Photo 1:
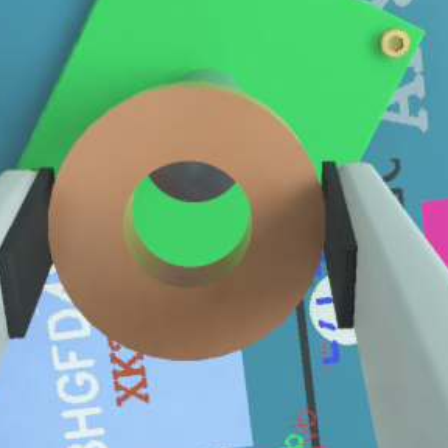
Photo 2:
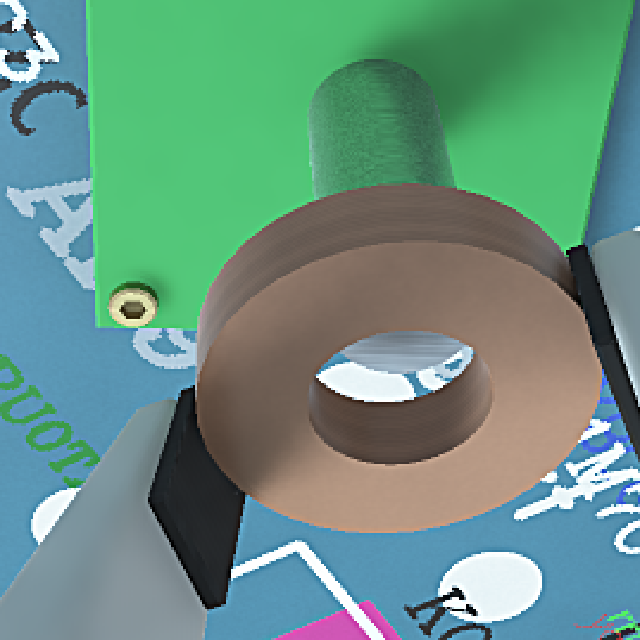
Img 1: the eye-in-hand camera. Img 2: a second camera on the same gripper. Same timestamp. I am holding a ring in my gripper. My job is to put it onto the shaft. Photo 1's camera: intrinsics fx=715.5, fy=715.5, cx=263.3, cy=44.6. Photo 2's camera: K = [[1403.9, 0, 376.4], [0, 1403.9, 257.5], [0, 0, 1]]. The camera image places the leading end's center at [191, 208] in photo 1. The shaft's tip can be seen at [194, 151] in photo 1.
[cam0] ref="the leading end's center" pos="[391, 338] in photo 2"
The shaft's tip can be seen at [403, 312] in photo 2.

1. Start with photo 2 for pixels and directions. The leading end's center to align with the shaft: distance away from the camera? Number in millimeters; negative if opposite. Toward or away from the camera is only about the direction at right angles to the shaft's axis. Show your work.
Photo 2: leading end at [391, 338], shaft at [403, 312]
Photo 1: leading end at [191, 208], shaft at [194, 151]
Let g be the gap along the axis, d the offset away from photo 2's camera, and s the offset to the right in photo 2
s ≈ -1.6 mm
In photo 2 it looks 2.3 mm out along the axis: 0.62 g + 0.78 d + 0.01 s = 2.3
In photo 1 it looks 8.3 mm out along the axis: 0.24 g - 0.97 d + 0.01 s = 8.3
Solving: g = 11.1 mm, d = -5.8 mm
Answer: 5.8
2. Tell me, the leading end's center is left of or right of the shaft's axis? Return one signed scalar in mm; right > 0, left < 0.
-1.6
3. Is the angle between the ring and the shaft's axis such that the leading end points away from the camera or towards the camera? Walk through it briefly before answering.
Leading end at [391, 338]
10 mm back along its center line: [402, 410]
If it were straight, that would be at [401, 405]
The difference has a component of 4.9 px away from the camera
At about 7.93 px/mm, that's 4.9 / 7.93 = 0.6 mm
Its back end leans asin(0.6 / 10) = 3° that way, so its leading end points towards the camera
Answer: towards
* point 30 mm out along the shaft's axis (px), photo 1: [179, 209]
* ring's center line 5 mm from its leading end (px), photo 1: [189, 217]
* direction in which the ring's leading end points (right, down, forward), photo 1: [-0.05, -0.03, 1.00]
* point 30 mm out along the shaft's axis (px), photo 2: [435, 515]
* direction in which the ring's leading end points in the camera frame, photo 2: [-0.09, -0.63, 0.77]
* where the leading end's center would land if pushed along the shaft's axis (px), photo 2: [382, 272]
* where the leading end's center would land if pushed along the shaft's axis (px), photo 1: [195, 187]
